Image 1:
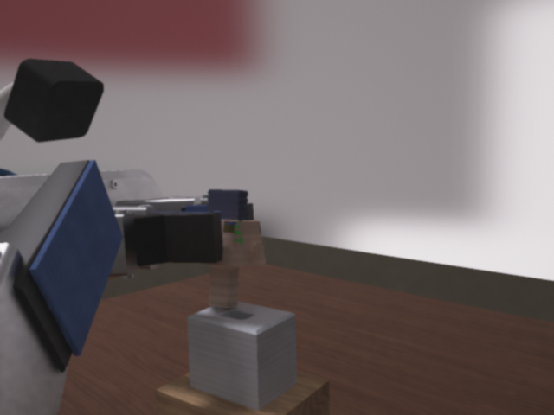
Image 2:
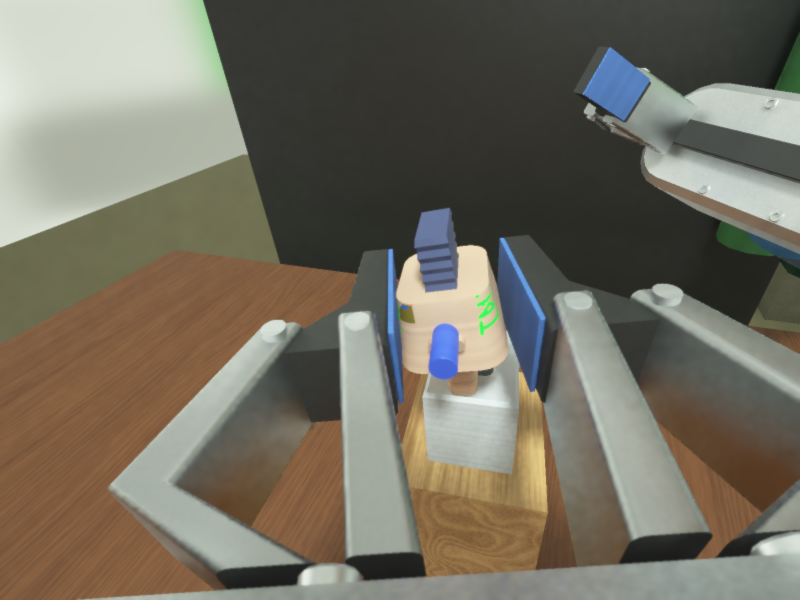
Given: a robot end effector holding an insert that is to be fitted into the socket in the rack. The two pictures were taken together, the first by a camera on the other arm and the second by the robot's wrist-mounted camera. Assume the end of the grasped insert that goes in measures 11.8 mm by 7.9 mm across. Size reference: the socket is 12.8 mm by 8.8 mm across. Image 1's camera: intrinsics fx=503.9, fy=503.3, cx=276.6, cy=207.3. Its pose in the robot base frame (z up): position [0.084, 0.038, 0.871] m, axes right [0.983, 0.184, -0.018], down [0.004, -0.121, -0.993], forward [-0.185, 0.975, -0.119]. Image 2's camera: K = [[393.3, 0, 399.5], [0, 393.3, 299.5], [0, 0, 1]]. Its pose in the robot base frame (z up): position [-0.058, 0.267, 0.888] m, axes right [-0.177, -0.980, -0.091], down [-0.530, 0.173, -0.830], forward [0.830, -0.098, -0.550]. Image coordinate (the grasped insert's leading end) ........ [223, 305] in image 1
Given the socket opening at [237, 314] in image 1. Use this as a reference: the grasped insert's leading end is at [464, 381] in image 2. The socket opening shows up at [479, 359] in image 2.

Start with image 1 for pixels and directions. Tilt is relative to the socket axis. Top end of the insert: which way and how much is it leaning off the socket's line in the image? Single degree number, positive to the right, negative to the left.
4.2°

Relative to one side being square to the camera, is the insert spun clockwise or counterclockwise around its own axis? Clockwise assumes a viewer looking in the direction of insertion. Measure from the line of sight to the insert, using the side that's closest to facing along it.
clockwise

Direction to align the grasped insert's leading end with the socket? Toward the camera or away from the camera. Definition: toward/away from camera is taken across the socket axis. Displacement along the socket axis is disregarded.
toward

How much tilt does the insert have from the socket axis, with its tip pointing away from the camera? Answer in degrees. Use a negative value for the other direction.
-6.8

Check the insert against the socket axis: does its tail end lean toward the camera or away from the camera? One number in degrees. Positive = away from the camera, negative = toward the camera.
6.8

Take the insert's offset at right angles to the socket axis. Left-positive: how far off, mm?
6 mm

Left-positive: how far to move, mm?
-6 mm

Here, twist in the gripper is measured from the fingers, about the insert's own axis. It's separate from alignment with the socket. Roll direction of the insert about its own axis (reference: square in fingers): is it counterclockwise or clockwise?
clockwise

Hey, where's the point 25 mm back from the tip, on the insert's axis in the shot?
[225, 247]

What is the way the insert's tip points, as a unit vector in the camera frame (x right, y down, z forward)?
[-0.04, 1.00, -0.01]

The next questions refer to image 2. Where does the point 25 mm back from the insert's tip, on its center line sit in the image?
[450, 312]

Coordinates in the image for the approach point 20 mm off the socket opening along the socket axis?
[481, 307]

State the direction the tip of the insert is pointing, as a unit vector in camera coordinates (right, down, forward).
[0.23, 0.82, 0.53]

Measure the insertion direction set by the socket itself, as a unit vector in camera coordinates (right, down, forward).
[0.09, 0.83, 0.55]

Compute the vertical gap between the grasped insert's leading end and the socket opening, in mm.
1

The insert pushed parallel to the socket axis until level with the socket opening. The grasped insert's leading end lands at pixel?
[464, 383]

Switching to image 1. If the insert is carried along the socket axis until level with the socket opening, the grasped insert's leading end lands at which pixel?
[223, 307]
